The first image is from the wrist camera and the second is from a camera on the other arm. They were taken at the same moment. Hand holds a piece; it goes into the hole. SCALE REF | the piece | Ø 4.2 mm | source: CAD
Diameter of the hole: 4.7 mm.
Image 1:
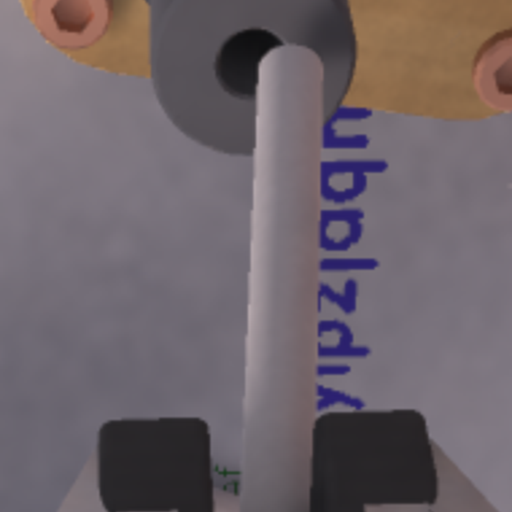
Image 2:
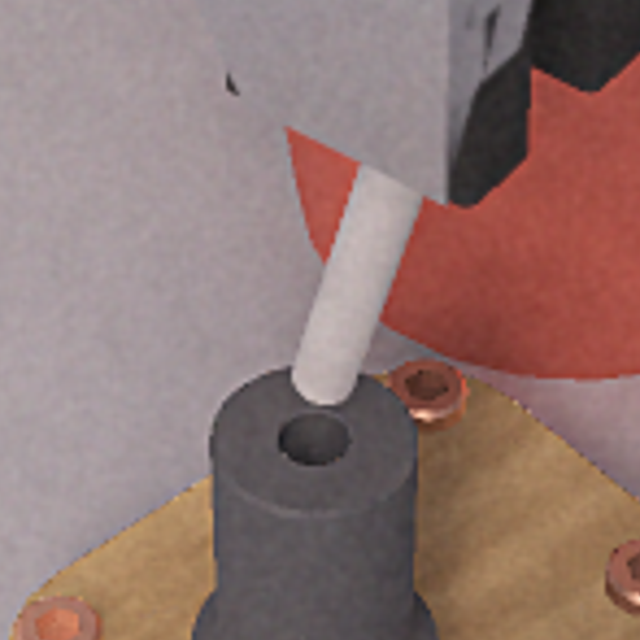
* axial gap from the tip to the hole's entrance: 2.5 mm
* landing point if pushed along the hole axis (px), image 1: x=288, y=46
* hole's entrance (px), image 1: x=253, y=64
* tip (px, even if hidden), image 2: x=321, y=381
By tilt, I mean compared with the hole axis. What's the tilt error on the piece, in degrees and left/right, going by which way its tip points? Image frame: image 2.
10° left
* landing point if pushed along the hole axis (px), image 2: x=321, y=408
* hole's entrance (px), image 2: x=314, y=436
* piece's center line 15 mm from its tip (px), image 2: x=364, y=258
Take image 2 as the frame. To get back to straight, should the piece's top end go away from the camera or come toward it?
Away
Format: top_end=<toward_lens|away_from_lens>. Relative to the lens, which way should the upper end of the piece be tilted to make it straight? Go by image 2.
top_end=away_from_lens
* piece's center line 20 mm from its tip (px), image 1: x=283, y=300
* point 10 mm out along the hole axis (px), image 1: x=260, y=137
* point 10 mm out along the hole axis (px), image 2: x=313, y=328
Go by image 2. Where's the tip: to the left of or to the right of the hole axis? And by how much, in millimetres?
0.5 mm right
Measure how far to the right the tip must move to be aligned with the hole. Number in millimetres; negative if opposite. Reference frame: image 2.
-0.5
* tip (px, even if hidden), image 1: x=290, y=63
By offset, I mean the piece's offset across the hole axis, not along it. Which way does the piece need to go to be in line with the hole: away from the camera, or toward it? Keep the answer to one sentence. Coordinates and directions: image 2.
It needs to go toward the camera.
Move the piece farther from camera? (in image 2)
No
